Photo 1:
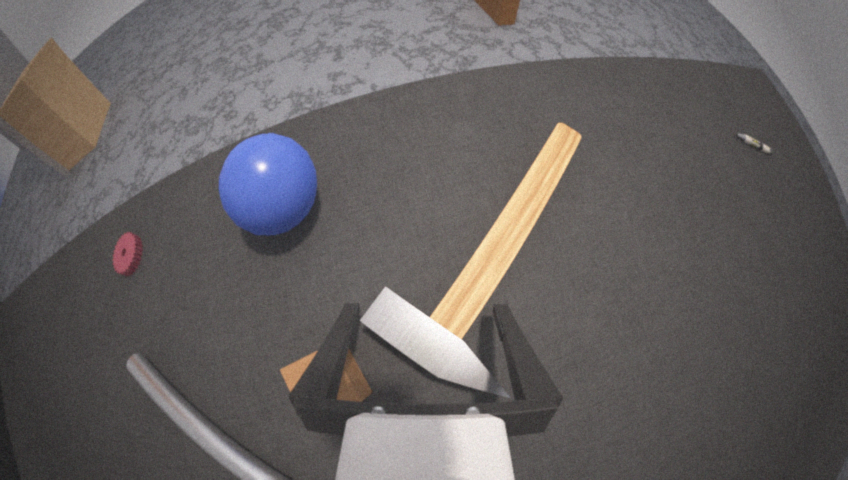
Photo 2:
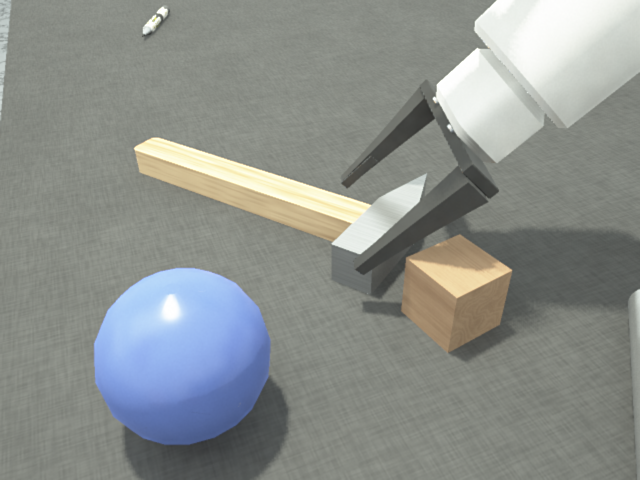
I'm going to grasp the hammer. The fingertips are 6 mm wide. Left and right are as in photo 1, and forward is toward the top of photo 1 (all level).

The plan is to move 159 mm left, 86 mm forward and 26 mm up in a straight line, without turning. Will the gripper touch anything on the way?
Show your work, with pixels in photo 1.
Path of the gripper's tip: (426, 308) to (201, 169)
Height above the table: 23 mm to 49 mm
After 96 mm, a finger hits the ball at (236, 223).
Answer: Yes
